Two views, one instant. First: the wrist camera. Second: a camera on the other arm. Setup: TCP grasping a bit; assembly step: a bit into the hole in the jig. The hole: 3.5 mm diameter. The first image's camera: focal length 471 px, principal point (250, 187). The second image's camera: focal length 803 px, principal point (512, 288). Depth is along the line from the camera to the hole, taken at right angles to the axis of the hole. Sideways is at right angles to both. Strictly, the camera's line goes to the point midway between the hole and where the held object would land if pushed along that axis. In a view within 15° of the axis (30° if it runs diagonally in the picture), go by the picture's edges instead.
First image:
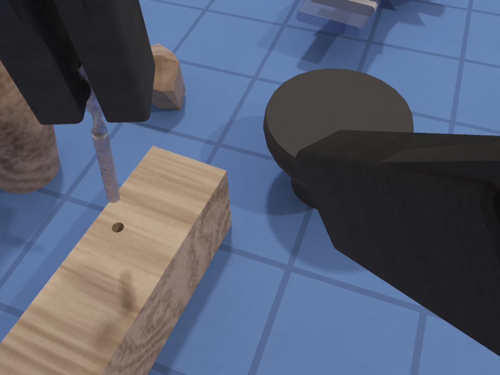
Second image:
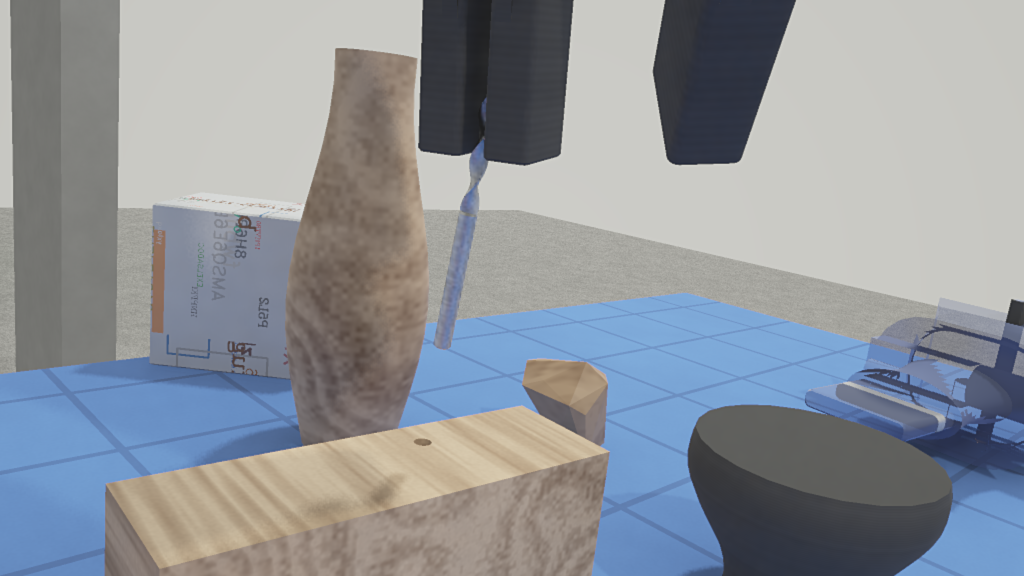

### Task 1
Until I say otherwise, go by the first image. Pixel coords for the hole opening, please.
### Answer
(117, 227)
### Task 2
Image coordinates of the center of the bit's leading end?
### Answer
(113, 198)
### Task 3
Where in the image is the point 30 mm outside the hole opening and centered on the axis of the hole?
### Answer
(87, 159)
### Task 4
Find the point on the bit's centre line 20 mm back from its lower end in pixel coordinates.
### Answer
(102, 148)
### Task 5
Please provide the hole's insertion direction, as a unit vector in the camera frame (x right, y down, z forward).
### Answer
[0.02, 0.61, 0.79]
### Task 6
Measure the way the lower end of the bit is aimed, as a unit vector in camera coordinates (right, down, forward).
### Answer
[-0.13, 0.54, 0.83]
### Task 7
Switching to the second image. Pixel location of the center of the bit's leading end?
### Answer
(441, 346)
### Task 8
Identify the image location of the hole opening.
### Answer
(422, 442)
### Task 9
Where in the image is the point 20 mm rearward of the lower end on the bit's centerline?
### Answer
(462, 241)
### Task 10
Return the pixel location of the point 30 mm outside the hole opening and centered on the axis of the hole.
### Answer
(437, 290)
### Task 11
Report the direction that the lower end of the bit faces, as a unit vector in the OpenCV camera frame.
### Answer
[-0.21, 0.92, 0.33]
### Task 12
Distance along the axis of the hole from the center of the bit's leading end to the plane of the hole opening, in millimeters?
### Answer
21.5 mm
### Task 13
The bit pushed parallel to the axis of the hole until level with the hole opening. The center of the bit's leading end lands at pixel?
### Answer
(430, 458)
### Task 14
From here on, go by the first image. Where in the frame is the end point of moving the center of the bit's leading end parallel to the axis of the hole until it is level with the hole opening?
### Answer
(132, 243)
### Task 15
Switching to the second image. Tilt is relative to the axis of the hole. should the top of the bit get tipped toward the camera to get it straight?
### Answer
no
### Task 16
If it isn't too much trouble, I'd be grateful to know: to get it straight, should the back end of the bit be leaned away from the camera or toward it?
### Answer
Away
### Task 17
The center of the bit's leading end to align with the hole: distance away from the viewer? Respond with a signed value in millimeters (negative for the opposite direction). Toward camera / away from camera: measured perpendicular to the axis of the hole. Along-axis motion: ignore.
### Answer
+7.2
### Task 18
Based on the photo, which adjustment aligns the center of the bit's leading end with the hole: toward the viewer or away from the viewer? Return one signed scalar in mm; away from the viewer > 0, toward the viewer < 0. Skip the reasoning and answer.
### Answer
+7.2
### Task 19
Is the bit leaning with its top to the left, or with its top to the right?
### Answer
Top to the right
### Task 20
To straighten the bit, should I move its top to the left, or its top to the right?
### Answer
Top to the left
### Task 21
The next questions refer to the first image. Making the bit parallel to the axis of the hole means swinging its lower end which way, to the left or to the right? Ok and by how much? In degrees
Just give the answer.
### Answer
5.4 deg right
